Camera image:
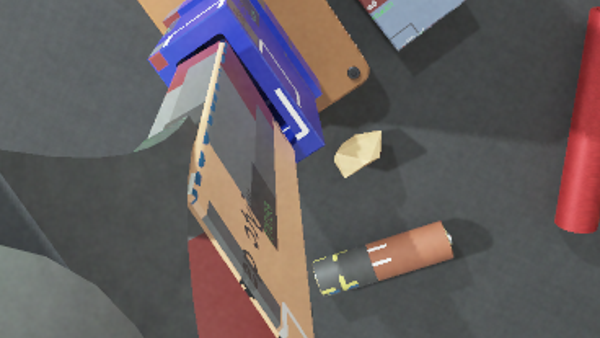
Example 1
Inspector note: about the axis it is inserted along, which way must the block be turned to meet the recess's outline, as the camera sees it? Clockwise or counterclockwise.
counterclockwise
